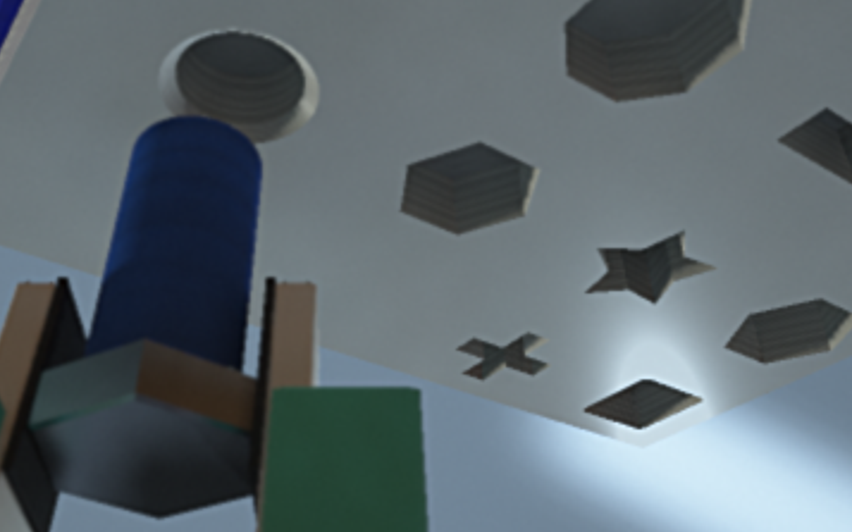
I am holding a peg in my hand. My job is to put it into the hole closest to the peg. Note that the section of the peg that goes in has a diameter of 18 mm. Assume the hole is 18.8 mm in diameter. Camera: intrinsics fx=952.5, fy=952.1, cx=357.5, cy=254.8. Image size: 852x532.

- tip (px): (197, 165)
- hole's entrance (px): (239, 91)
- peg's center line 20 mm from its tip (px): (179, 276)
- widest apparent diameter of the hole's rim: 133 px
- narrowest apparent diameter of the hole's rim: 92 px
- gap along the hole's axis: 11.9 mm
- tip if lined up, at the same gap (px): (233, 154)
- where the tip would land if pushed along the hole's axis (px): (205, 103)
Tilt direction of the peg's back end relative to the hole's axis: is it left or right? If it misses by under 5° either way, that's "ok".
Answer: ok
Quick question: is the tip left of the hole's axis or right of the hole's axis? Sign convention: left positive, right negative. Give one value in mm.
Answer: 4.6
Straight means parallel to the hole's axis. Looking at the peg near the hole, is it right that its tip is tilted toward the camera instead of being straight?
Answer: No
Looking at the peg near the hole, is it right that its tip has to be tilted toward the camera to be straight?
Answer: Yes
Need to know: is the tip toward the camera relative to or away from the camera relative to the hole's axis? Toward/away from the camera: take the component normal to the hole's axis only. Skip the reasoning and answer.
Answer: away
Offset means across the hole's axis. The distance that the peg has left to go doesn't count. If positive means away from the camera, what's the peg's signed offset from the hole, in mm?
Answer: +3.4 mm
